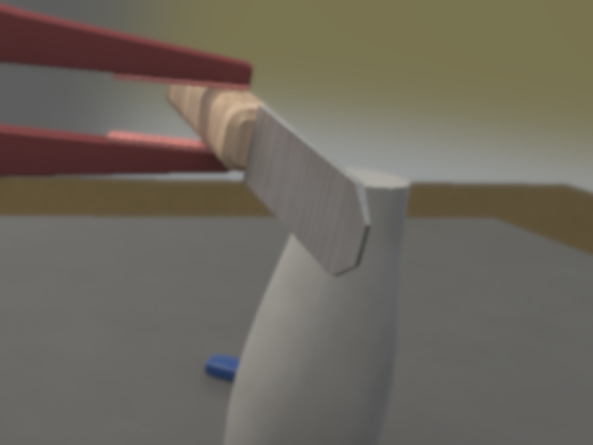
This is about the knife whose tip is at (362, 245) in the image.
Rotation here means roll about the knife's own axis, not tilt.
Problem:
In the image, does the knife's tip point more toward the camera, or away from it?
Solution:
Toward
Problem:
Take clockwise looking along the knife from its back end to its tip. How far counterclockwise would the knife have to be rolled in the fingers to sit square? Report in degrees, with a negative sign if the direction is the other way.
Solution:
-2
